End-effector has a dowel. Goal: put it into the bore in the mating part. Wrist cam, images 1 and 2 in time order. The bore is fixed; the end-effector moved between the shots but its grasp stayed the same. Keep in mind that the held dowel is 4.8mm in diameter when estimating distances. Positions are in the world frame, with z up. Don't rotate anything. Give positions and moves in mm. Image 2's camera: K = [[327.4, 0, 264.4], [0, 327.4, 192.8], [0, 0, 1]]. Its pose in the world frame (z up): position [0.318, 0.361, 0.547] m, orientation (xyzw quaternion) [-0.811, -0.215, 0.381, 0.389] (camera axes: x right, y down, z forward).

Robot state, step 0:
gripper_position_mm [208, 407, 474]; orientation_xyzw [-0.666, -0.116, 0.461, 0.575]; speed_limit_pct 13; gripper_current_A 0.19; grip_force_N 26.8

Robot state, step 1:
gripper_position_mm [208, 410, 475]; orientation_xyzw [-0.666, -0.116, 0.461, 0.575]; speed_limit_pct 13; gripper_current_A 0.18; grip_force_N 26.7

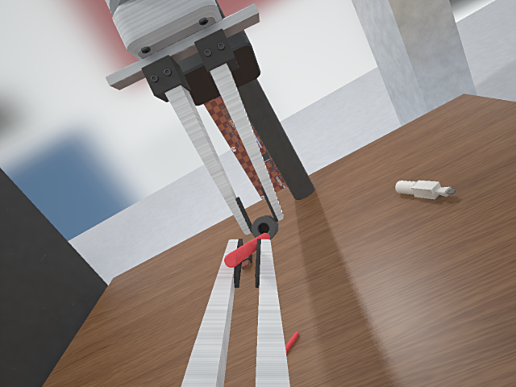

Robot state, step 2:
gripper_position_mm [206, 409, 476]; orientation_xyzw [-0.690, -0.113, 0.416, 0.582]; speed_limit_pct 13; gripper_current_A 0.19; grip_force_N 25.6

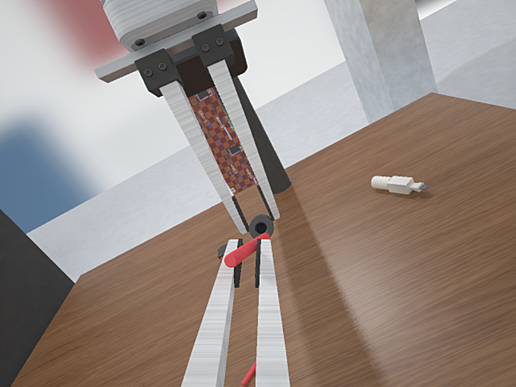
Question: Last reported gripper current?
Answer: 0.19 A
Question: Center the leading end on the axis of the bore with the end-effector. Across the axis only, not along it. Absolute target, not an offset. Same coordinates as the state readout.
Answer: [204, 409, 480]
